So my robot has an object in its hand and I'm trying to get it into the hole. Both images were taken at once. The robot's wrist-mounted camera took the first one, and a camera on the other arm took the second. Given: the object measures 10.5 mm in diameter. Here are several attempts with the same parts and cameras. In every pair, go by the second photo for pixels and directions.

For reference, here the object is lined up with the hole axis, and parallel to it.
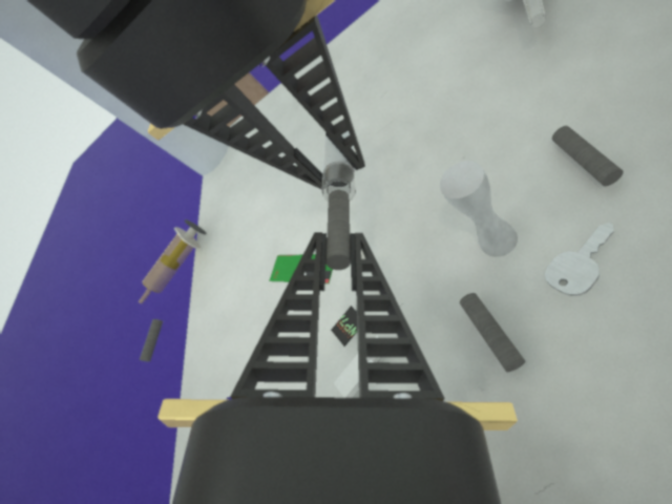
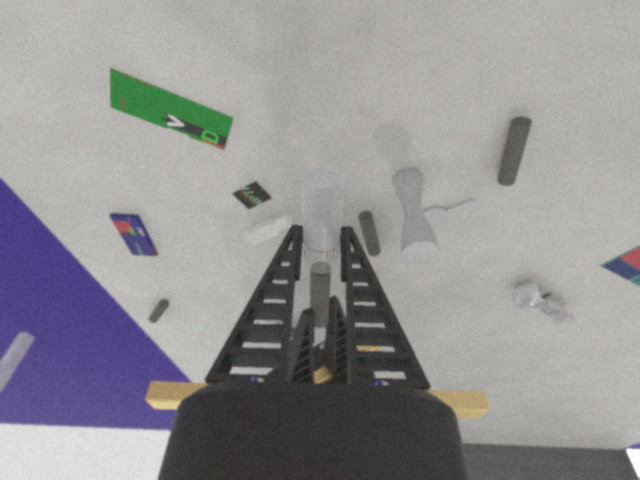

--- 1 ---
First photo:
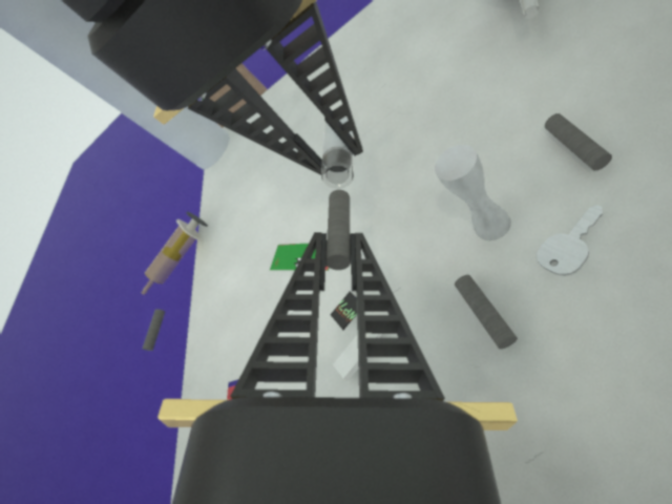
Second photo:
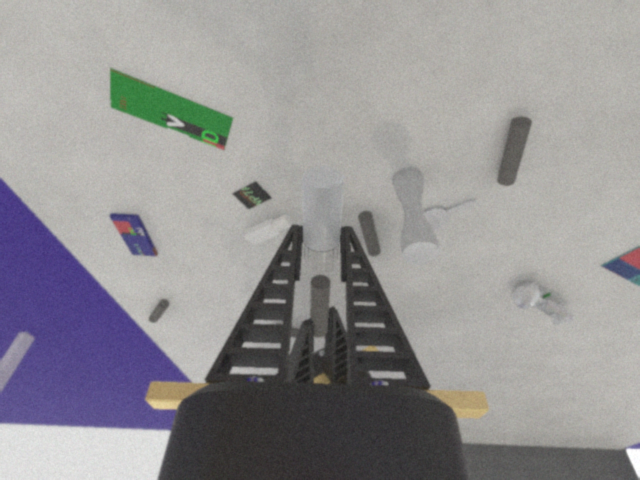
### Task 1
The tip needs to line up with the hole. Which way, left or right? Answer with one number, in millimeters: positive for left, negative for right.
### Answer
0.2
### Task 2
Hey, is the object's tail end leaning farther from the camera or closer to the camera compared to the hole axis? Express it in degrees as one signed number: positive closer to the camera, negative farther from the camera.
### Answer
0
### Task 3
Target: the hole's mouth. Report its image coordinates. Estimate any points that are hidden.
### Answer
(320, 261)
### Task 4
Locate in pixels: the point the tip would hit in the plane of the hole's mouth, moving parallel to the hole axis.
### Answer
(321, 259)

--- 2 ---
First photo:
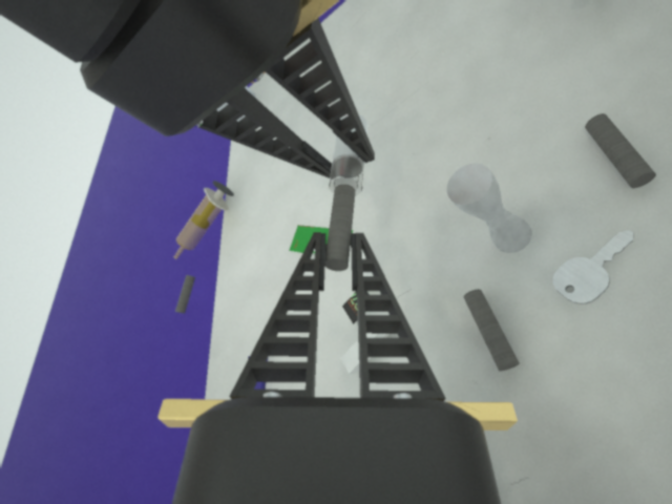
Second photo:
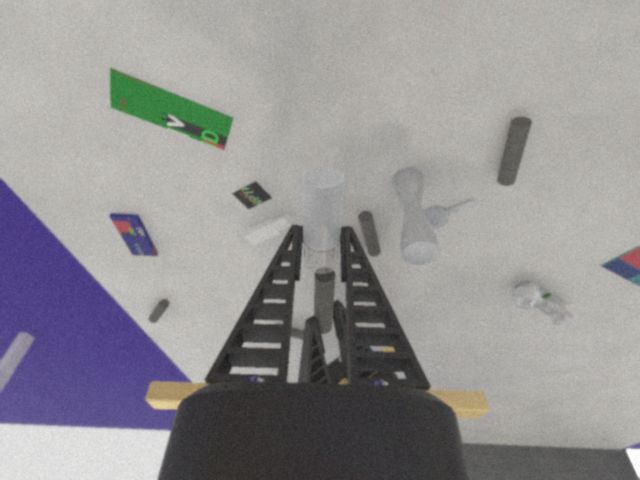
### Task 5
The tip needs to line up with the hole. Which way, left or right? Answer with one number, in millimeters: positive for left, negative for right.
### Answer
2.3
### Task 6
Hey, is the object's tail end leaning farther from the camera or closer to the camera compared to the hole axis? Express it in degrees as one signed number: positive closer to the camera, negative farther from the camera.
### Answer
0
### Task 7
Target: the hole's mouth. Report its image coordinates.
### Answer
(320, 261)
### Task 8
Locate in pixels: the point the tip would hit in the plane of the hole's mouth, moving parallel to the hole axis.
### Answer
(325, 265)
